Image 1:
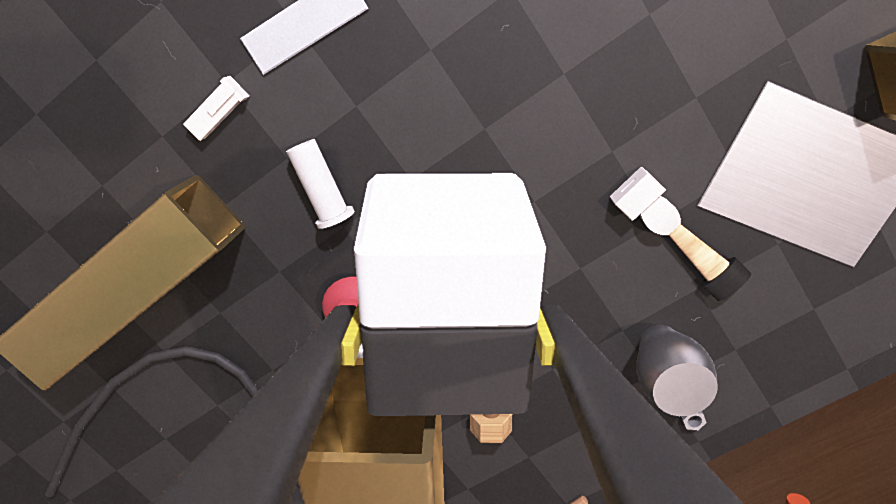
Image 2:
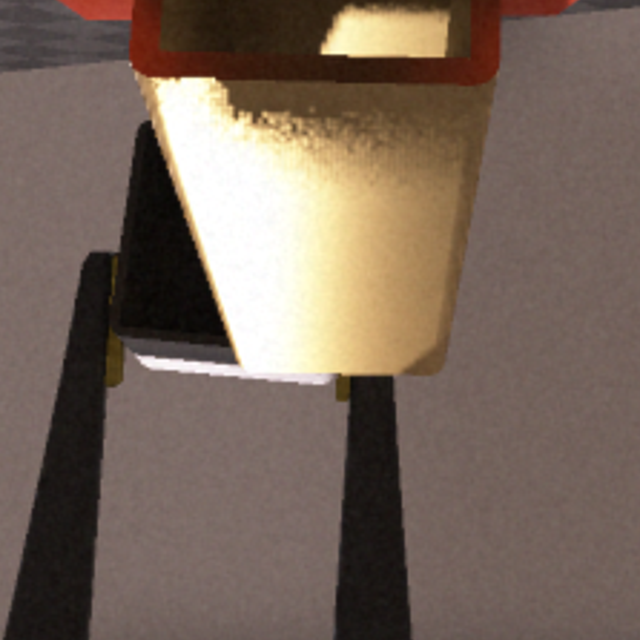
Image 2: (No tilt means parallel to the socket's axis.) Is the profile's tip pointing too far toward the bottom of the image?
Yes
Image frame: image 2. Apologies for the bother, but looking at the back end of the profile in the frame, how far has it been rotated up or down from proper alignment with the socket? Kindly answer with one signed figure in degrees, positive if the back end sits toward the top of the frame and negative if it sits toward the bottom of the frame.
+5°
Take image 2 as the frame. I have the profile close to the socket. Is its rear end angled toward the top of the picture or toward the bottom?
Top
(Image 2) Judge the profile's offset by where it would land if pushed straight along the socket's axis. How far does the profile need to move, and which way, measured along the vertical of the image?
7 mm toward the top
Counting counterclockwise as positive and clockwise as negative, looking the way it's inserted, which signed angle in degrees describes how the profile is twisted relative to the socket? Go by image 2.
4°
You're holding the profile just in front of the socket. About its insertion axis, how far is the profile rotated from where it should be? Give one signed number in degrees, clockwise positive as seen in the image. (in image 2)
-4°
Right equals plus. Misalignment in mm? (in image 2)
17 mm
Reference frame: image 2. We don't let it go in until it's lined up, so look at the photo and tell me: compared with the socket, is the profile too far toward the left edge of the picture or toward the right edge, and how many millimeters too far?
Toward the right edge, 17 mm
